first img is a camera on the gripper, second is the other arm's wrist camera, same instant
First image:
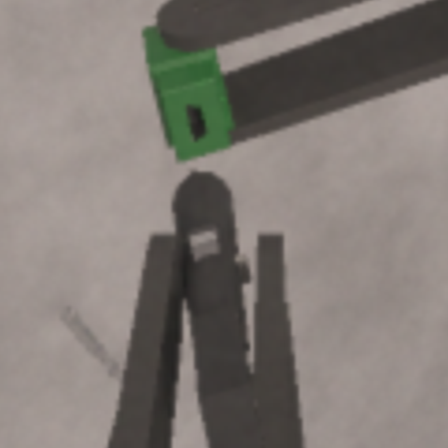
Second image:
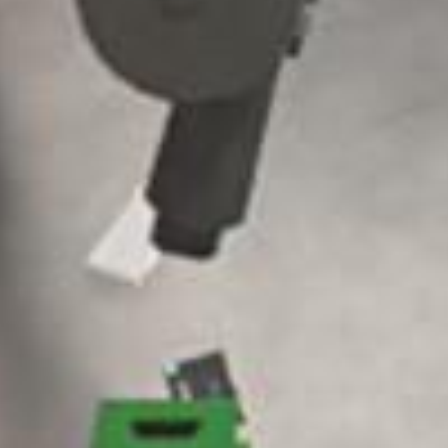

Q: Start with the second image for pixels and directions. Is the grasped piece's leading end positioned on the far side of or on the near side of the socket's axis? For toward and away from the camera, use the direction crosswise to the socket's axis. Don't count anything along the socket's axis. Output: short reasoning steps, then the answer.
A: The second image: tip at [182, 252], socket at [165, 429]
The first image: tip at [200, 189], socket at [196, 122]
Let g be the gap along the axis, d the offset away from the second image's camera, and s the offset to the right in the second image
s ≈ 2.2 mm
In the second image it looks 16.4 mm out along the axis: 0.75 g + 0.66 d - 0.01 s = 16.4
In the first image it looks -1.7 mm across the axis (right is positive): -1.0 d - 0.08 s = -1.7
Solving: g = 20.6 mm, d = 1.5 mm
=> far side

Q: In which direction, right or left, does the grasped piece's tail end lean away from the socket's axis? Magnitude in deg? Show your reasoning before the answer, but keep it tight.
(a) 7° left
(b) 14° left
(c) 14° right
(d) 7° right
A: Tip at [182, 252]
10 mm back along its center line: [205, 165]
If it were straight, that would be at [180, 163]
The difference has a component of 25.7 px right
At about 10.24 px/mm, that's 25.7 / 10.24 = 2.5 mm
Its tail end leans asin(2.5 / 10) = 14° that way, so its tip points left
=> c

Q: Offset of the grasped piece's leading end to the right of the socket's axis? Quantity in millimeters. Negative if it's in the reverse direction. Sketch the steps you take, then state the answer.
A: Tip at [182, 252], socket at [165, 429]
Gap along the axis ≈ 20.5 mm
Pushed straight in, it lands at [186, 417]
Its miss has a component of 21.1 px right
Scale that way ≈ 9.42 px/mm
Offset = 21.1 / 9.42 = 2.2 mm
=> 2.2

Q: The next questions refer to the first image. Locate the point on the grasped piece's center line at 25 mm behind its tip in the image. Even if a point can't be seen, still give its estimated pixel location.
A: [211, 273]

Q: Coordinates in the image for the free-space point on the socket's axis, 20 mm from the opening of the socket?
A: [213, 194]

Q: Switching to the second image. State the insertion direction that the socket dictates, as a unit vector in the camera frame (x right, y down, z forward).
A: [0.00, 0.95, 0.32]

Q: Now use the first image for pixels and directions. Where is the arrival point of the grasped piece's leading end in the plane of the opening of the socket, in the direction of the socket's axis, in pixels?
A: [185, 115]
